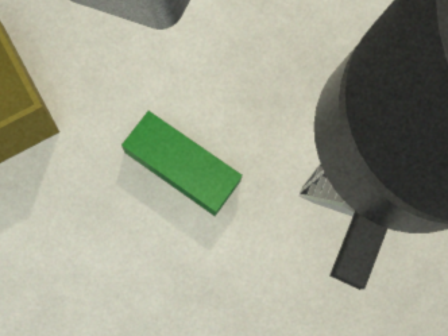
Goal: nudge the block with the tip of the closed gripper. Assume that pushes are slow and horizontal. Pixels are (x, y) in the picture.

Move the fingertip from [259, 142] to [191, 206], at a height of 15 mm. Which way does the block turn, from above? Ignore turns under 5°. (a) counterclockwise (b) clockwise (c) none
b
